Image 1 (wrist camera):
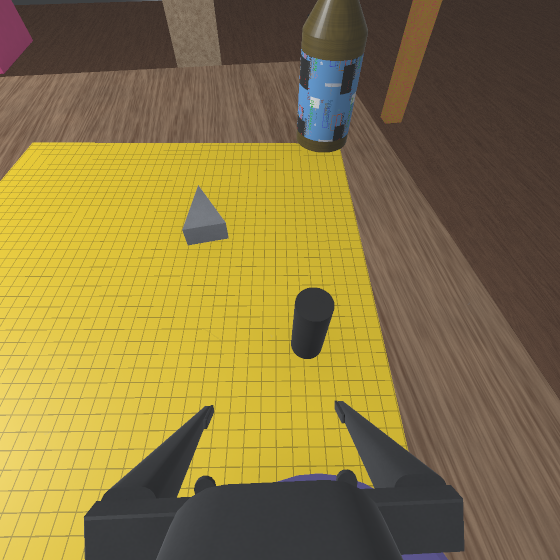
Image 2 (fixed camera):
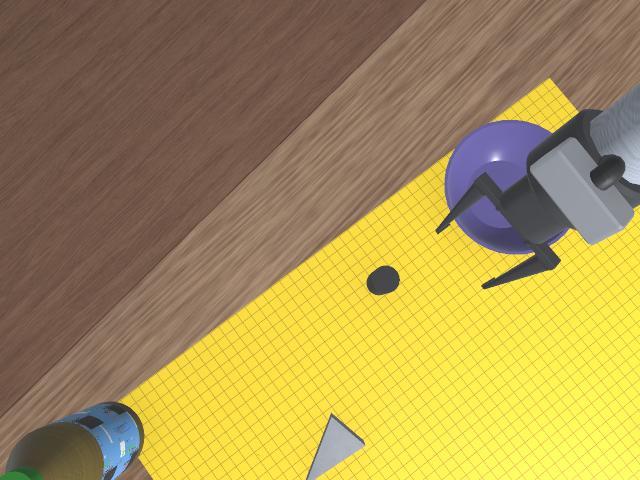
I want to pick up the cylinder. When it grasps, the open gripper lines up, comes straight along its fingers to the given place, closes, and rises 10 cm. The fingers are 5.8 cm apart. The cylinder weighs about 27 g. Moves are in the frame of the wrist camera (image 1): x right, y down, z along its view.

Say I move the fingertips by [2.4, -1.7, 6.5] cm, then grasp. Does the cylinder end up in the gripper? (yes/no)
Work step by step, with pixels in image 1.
Open fingertips: [268, 344] and [351, 342]
Their height above the table: 2.7 cm
Way in: clear.
The fingers overlap it by 0.5 cm from their tips.
They only catch its edge, so the first finger pushes it aside.
Answer: no

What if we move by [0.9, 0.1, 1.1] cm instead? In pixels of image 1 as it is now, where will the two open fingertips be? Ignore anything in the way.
[236, 401] and [348, 397]

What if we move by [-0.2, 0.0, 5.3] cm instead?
[229, 374] and [317, 371]
